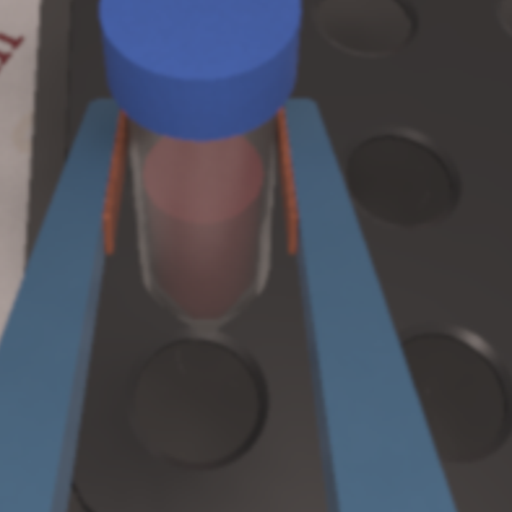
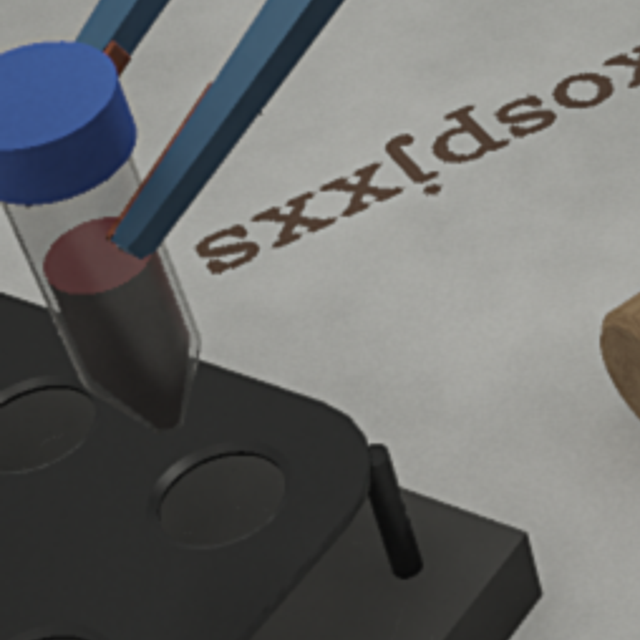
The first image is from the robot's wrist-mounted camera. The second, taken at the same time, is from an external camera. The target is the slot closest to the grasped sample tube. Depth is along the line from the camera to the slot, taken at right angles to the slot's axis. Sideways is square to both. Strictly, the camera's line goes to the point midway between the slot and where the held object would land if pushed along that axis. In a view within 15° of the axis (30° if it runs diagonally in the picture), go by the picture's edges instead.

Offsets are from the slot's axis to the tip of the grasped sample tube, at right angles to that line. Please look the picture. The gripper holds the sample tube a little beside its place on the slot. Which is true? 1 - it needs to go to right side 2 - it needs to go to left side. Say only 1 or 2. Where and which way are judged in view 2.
1
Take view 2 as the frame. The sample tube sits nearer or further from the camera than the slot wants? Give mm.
Nearer, 2 mm.
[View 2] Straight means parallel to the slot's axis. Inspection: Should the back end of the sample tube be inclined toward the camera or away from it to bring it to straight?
The back end should be inclined 6° away from the camera.
